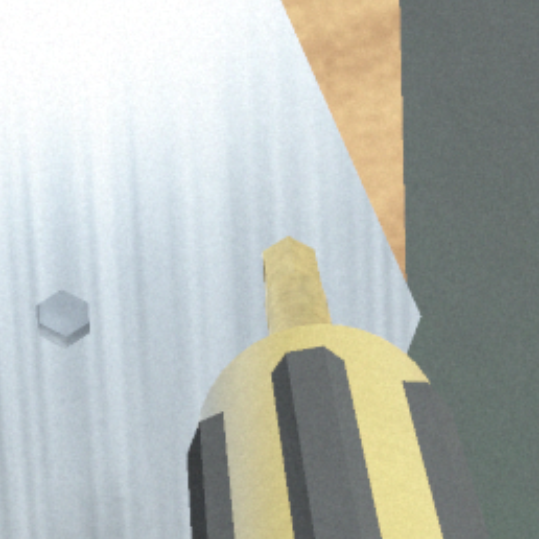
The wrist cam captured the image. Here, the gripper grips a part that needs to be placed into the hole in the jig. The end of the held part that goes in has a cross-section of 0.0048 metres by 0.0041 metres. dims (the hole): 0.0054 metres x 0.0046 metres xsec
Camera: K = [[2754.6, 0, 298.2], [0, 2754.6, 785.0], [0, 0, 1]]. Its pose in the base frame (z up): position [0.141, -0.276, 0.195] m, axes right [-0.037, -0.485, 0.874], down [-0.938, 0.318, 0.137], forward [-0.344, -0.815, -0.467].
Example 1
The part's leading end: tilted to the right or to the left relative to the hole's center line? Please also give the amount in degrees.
0°

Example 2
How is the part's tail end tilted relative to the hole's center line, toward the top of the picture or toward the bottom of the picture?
down

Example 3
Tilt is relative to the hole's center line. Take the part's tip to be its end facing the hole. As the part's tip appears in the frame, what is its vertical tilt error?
Tip tilted up

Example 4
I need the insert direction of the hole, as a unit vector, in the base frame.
[0.00, -0.84, -0.54]

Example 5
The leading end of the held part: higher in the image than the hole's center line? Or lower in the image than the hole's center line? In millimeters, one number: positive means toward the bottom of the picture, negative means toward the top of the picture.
-9

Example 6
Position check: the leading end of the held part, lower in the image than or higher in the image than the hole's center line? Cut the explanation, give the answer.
higher

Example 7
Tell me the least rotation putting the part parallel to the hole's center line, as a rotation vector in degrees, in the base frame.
[1, 4, -7]

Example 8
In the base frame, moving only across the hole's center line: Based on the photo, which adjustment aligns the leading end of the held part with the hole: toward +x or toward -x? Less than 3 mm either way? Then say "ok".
-x
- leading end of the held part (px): (288, 263)
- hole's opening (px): (63, 319)
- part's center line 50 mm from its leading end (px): (330, 504)

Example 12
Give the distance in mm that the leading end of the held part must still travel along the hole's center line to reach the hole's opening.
Unclear from nearly end-on: probably 10 to 36 mm. A side view would help.
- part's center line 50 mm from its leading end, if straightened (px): (335, 395)
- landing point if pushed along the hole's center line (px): (271, 214)
